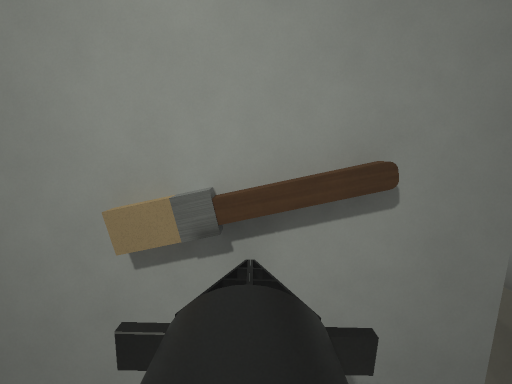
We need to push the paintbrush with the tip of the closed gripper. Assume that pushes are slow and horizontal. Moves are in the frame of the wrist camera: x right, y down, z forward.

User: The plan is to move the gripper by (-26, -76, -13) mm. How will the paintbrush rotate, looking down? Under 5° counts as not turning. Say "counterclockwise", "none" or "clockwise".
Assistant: clockwise

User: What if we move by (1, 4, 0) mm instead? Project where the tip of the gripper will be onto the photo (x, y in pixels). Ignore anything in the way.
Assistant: (251, 271)

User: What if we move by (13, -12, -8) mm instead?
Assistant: (269, 252)
